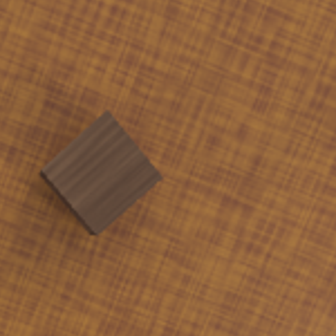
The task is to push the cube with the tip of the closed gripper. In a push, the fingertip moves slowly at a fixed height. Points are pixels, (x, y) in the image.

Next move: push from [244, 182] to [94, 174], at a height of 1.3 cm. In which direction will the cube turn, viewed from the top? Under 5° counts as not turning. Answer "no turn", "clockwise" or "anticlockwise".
no turn
